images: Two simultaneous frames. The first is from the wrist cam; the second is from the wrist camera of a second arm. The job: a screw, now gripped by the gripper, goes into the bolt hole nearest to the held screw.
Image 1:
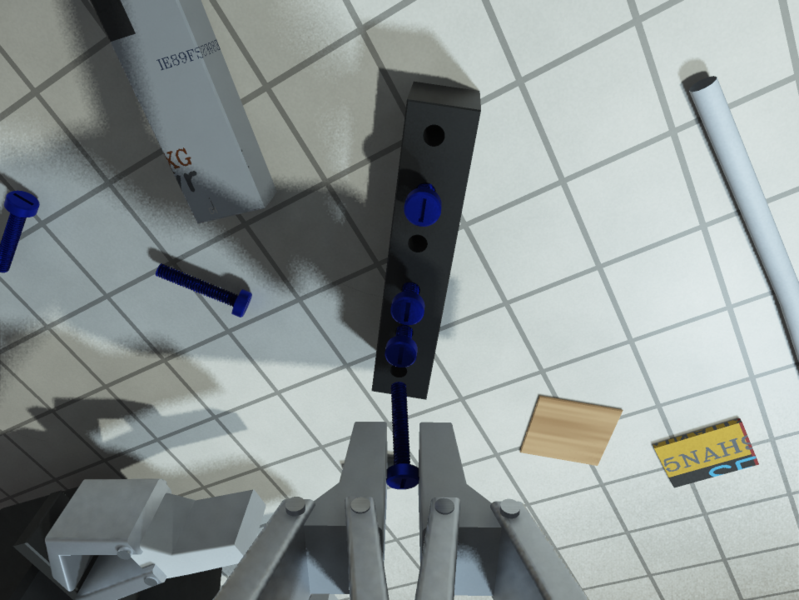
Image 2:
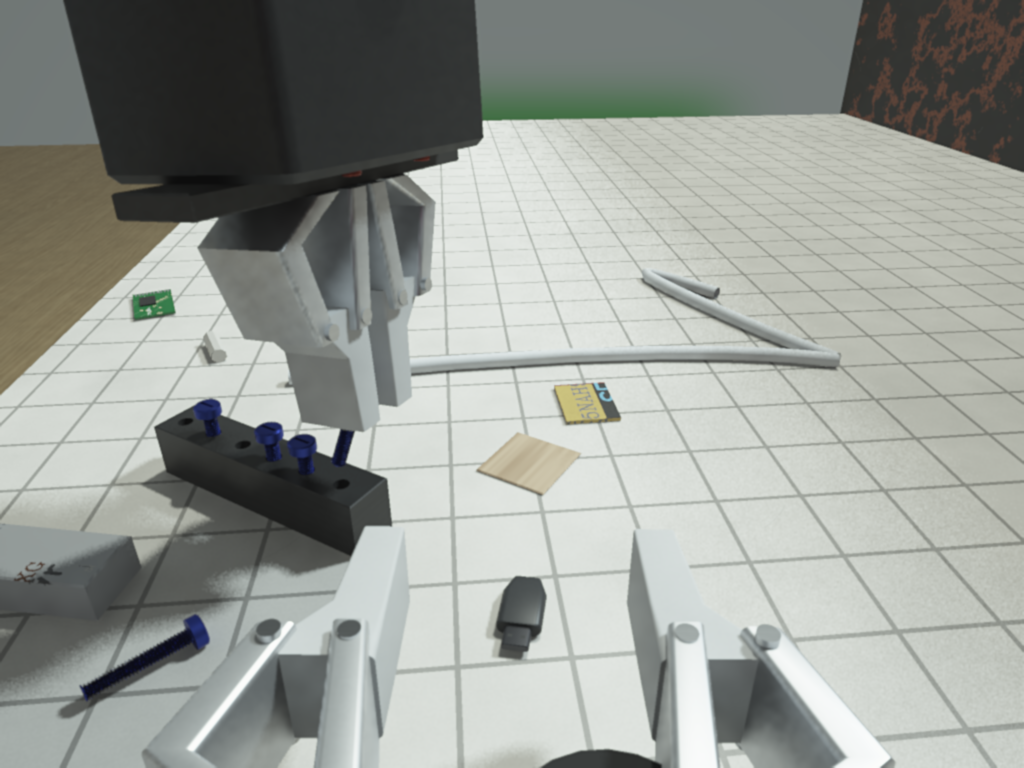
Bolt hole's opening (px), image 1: (398, 370)
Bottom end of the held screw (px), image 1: (398, 385)
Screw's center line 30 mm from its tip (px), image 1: (402, 476)
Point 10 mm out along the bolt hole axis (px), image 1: (395, 390)
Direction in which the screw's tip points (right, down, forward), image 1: [-0.04, -0.76, 0.65]
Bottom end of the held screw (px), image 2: (338, 462)
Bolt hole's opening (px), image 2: (341, 484)
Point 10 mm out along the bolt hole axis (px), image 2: (337, 459)
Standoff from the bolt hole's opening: 8.1 mm
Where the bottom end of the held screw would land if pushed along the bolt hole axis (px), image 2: (341, 482)
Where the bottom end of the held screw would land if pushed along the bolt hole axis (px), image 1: (401, 369)

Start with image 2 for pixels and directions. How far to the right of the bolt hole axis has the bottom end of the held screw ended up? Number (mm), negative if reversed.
0.1

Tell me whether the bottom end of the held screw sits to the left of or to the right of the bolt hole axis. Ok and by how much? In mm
Right, 0.1 mm

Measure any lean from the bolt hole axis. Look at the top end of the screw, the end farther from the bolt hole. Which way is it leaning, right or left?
Right

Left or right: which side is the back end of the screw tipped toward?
Right

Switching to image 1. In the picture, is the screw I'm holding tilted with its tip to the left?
Yes

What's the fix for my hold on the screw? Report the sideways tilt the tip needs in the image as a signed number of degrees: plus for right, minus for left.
10°
